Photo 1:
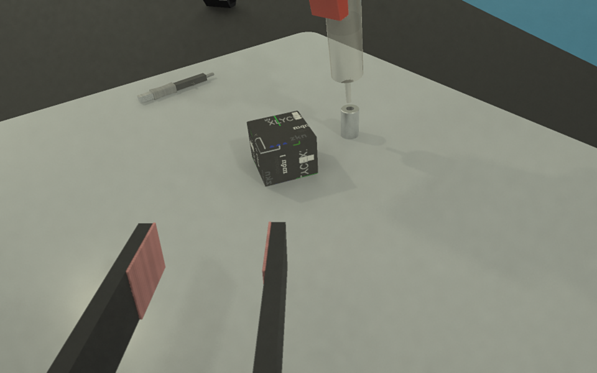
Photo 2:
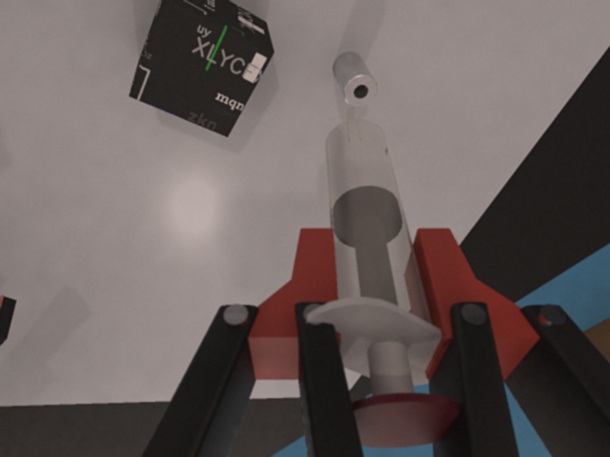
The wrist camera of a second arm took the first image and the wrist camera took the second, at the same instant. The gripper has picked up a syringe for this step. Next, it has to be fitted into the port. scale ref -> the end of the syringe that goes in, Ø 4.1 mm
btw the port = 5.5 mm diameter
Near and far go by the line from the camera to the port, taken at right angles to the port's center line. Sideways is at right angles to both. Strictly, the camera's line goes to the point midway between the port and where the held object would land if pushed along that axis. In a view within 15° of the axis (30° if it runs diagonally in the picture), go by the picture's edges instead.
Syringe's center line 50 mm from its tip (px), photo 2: (365, 208)

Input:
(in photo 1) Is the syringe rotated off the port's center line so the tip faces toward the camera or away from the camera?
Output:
Away

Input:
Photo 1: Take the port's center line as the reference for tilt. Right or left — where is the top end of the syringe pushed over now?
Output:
It is pushed over to the left.
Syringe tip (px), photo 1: (348, 101)

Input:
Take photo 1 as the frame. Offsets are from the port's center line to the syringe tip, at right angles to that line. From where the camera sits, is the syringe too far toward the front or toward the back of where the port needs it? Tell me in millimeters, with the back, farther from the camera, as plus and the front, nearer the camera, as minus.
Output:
-6.3 mm

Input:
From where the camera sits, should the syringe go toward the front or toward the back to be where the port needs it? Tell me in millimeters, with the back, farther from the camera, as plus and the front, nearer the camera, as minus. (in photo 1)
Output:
+6.3 mm
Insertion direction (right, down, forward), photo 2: [-0.15, -0.70, 0.70]
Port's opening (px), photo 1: (350, 108)
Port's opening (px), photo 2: (361, 91)
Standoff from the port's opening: 8.4 mm
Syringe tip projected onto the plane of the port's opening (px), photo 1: (348, 113)
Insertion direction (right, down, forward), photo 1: [0.06, 0.78, 0.62]
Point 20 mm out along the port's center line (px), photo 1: (350, 81)
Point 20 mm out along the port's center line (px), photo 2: (376, 120)
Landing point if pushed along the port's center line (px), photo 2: (345, 99)
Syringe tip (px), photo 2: (350, 111)
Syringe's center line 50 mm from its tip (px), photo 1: (344, 29)
